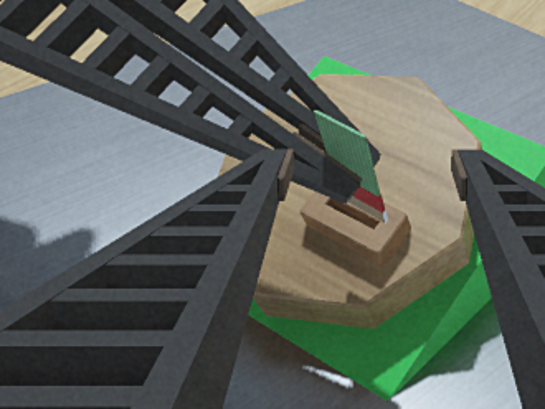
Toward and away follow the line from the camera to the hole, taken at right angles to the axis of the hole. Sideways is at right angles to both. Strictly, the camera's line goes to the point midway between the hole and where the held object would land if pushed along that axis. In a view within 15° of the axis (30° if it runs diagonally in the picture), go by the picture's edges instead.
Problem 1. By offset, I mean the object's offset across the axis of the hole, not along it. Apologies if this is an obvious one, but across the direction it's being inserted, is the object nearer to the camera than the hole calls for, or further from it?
nearer

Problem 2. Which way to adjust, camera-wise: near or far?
Far.

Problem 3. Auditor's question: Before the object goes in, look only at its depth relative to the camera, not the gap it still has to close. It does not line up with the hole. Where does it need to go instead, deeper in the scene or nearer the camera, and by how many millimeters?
Deeper in the scene, 7.0 mm

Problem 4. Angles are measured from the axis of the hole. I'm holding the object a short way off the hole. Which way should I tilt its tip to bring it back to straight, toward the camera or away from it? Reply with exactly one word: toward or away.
away

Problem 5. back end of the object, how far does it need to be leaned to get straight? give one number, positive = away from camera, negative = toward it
-3.3°

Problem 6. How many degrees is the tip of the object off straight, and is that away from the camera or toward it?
3.3°, toward the camera

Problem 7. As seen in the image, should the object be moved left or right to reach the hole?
Left

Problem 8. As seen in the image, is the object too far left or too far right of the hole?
Too far right

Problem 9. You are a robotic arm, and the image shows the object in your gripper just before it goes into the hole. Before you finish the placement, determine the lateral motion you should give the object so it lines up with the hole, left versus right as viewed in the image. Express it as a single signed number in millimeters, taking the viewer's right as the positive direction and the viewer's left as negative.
-3.0 mm

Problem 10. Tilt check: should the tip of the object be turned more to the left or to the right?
right

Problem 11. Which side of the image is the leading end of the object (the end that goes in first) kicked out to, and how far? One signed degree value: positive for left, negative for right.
5.0°
